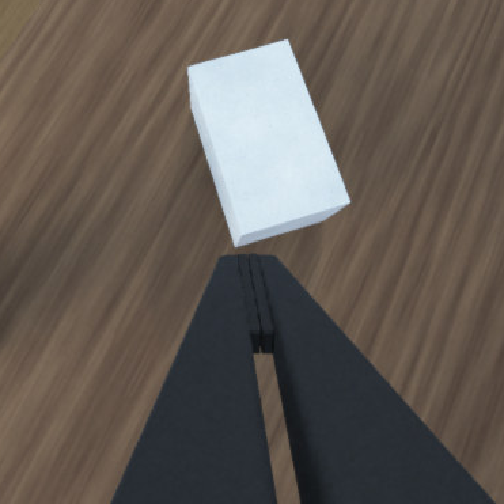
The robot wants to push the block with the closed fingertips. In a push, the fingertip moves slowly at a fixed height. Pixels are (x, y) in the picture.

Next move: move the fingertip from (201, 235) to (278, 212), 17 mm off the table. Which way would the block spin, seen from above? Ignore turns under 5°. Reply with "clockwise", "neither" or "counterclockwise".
counterclockwise
